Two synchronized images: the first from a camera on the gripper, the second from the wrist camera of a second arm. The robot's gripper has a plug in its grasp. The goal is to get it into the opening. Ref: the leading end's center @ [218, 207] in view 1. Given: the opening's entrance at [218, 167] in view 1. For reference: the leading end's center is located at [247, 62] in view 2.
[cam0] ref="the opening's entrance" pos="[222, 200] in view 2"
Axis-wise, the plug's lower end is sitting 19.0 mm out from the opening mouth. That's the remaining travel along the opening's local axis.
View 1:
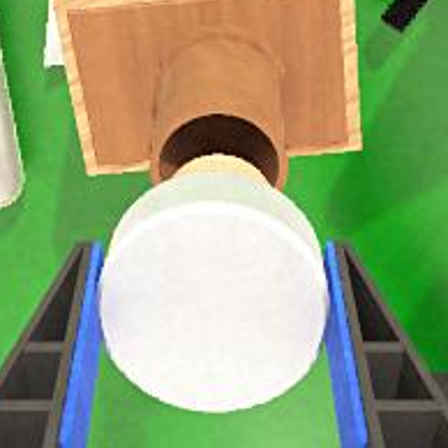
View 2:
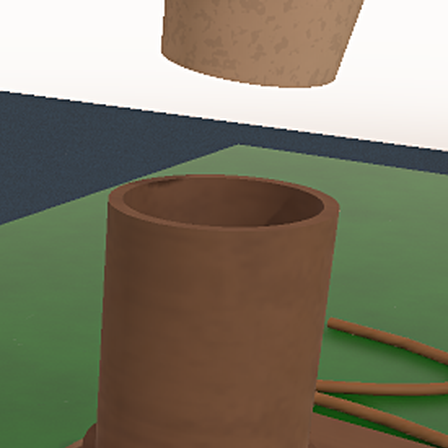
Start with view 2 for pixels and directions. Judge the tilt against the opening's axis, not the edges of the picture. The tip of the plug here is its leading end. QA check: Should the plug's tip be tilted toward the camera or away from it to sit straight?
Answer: The tip should be tilted 4° toward the camera.

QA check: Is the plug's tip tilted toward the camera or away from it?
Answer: The tip is tilted 4° away from the camera.

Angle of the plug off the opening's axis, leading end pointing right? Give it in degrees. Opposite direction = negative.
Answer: -7

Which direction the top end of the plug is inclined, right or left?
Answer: It is inclined to the right.

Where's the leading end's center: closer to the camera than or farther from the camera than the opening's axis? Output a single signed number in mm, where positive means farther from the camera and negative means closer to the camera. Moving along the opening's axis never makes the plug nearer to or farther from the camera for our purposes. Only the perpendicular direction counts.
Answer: -1

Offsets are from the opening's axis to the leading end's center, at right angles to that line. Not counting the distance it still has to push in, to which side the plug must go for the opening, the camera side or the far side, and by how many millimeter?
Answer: To the far side, 1 mm.
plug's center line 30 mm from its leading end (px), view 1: [213, 285]
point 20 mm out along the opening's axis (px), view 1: [217, 219]
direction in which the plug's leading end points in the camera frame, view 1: [0.03, -0.25, 0.97]
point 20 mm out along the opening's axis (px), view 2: [235, 52]
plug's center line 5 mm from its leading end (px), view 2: [256, 24]
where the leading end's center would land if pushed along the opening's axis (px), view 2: [233, 203]
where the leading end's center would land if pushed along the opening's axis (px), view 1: [219, 159]

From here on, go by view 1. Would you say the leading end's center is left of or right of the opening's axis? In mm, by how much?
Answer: 0 mm
